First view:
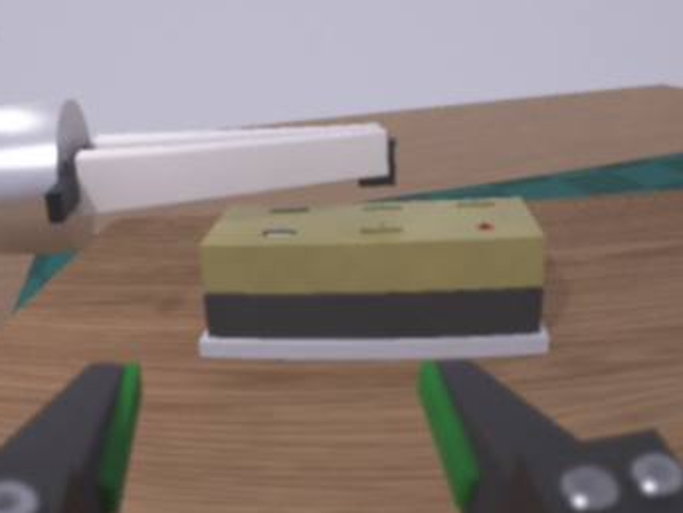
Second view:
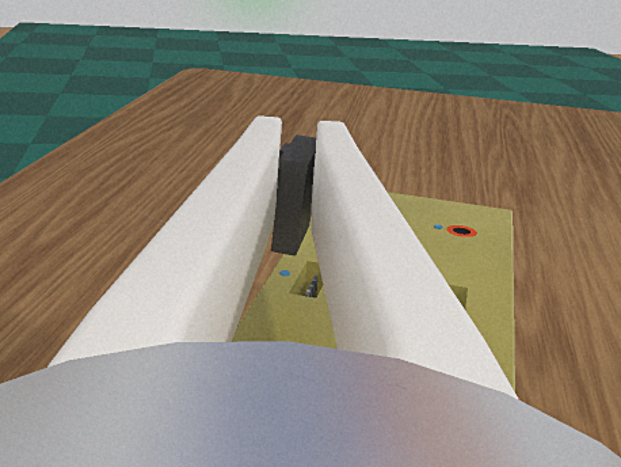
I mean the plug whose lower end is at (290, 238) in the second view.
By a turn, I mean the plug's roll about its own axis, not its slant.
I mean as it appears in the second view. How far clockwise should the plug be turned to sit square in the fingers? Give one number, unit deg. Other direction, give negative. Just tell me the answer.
-9

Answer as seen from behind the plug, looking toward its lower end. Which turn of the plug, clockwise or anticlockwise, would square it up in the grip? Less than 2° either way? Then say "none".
anticlockwise
